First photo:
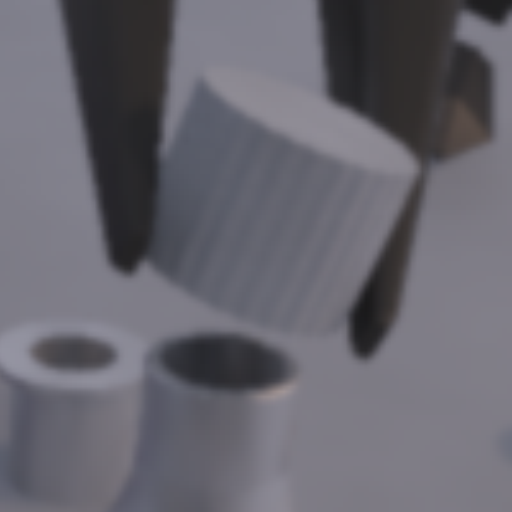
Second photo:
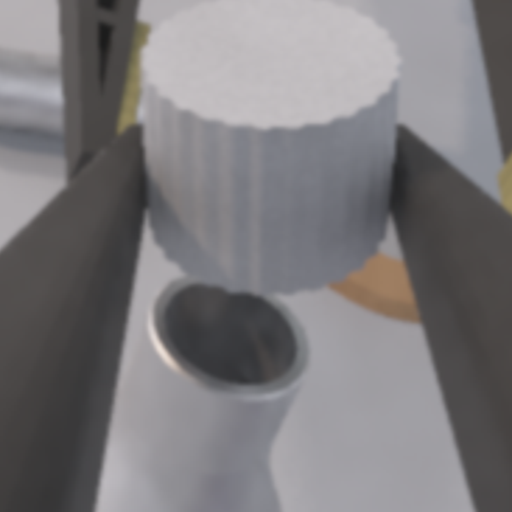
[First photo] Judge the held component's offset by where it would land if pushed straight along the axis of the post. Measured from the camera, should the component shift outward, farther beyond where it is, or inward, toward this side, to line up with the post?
Outward
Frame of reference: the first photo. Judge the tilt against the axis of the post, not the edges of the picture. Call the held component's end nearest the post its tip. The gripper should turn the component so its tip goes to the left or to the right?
So the tip goes to the right.
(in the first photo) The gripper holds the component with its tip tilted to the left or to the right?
The tip is tilted to the left.
